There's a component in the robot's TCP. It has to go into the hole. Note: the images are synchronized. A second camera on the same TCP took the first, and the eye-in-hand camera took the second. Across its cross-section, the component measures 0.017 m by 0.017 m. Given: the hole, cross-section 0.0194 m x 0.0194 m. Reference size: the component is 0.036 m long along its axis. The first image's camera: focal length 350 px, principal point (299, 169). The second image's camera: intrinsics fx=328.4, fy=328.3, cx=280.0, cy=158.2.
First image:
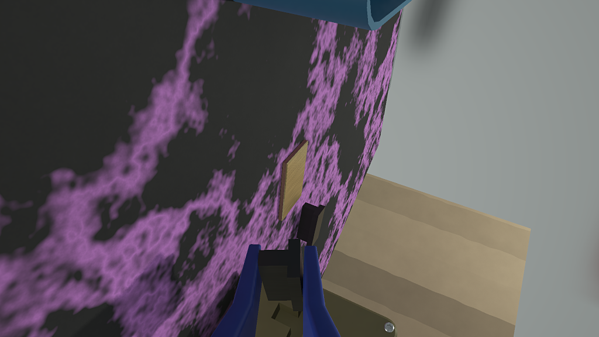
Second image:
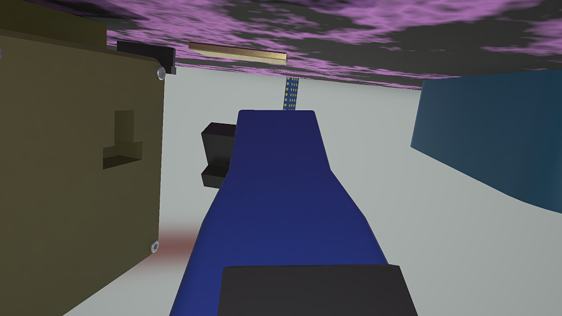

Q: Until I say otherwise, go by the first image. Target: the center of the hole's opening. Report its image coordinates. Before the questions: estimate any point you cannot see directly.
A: (290, 317)

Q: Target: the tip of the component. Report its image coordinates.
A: (286, 293)

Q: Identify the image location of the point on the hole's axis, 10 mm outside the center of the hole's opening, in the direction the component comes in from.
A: (290, 311)

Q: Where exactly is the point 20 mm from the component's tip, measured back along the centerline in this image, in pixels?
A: (282, 274)

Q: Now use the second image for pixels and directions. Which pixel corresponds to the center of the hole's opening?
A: (124, 137)

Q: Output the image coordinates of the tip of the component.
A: (210, 150)

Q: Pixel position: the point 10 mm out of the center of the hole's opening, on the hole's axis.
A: (148, 142)

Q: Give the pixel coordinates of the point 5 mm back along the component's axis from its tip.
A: (224, 151)

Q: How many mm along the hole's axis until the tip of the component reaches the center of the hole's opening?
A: 34.0 mm

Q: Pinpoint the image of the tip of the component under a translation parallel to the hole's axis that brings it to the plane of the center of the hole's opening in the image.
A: (124, 134)

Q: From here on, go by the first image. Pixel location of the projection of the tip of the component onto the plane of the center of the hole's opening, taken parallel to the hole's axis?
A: (288, 317)

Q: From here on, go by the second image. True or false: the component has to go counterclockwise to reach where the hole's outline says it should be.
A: False.

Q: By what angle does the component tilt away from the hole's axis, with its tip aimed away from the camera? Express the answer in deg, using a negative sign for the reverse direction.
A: 0.6

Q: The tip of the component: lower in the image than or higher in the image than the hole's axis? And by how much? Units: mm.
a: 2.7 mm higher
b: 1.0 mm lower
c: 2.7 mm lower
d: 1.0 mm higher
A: d

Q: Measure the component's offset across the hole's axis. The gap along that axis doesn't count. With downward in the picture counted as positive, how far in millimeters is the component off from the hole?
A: -1.0 mm
